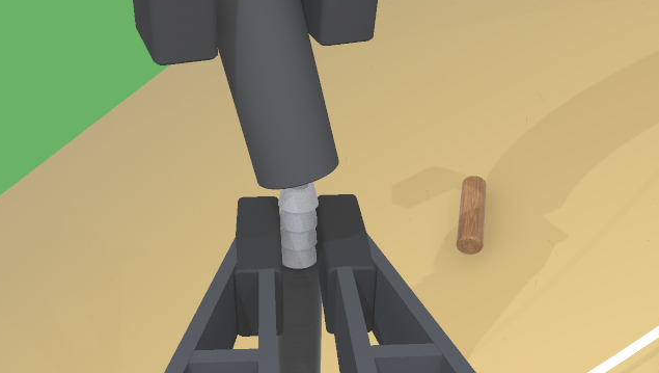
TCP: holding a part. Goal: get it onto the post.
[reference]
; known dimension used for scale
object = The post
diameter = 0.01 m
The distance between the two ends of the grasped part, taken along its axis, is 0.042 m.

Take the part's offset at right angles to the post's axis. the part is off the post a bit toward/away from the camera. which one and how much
toward, 28.4 mm
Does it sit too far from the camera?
No.
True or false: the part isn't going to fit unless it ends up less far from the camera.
False
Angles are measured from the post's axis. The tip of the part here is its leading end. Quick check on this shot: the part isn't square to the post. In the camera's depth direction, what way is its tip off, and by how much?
Toward the camera, 7°
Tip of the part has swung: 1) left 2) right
2
